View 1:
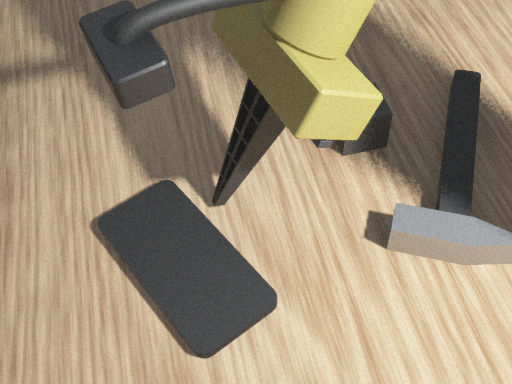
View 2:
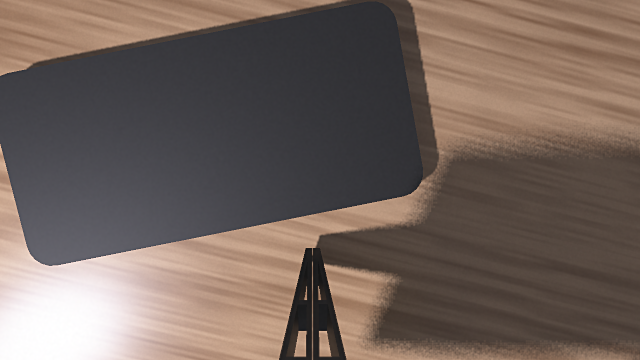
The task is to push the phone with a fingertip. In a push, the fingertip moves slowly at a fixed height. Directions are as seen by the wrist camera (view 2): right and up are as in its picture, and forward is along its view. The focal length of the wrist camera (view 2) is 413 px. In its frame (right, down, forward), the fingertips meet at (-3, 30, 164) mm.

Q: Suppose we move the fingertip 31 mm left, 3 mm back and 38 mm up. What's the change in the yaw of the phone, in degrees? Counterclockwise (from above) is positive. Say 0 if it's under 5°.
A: 0
